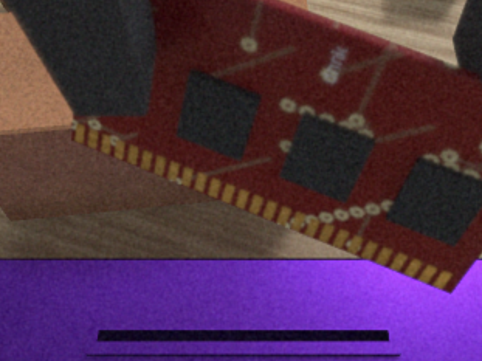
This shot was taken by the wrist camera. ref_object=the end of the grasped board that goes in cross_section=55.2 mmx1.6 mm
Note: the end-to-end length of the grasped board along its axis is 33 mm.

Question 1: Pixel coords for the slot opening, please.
[243, 336]
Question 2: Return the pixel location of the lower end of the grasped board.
[256, 211]
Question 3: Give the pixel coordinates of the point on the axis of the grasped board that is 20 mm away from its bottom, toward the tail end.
[293, 108]
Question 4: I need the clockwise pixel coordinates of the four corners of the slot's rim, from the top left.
[100, 330], [386, 330], [388, 341], [98, 341]
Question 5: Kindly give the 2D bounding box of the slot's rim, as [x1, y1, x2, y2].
[98, 330, 388, 341]
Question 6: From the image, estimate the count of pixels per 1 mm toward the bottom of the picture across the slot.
5.6
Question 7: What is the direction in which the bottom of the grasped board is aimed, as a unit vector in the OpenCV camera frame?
[-0.23, 0.76, 0.61]
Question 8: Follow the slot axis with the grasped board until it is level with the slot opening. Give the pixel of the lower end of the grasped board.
[260, 314]
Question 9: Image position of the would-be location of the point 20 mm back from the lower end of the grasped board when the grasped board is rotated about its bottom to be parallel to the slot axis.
[254, 137]
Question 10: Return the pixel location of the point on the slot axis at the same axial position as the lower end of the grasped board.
[232, 239]
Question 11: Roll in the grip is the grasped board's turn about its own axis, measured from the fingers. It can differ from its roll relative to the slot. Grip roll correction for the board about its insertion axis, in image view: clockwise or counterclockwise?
counterclockwise
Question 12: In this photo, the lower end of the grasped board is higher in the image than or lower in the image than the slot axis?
higher
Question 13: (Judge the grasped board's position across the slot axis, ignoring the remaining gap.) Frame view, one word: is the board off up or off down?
up
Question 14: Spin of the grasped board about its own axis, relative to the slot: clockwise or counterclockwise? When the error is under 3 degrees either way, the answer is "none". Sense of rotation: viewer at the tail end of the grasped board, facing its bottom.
clockwise
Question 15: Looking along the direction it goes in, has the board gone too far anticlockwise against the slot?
No
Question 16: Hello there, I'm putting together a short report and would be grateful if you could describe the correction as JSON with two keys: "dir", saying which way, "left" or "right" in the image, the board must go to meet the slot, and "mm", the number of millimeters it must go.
{"dir": "left", "mm": 3.2}
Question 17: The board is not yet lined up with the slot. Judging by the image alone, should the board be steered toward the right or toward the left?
Toward the left
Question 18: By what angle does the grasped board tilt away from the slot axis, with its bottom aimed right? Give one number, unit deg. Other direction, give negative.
-13
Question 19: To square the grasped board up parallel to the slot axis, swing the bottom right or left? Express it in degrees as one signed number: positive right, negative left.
13
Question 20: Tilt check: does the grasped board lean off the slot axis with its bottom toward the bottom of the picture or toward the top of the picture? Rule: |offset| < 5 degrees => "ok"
down
